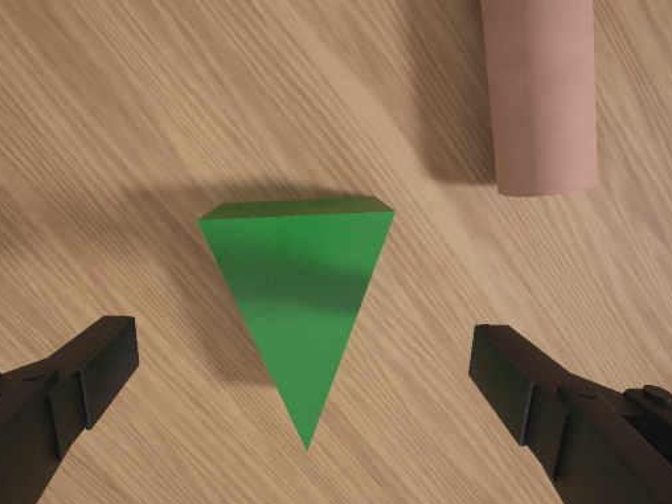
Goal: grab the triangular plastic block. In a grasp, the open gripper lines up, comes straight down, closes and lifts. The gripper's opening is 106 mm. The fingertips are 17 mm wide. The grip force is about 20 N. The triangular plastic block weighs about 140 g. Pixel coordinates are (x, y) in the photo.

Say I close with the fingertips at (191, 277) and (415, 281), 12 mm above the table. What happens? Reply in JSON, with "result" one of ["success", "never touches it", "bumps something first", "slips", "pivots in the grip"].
{"result": "success"}
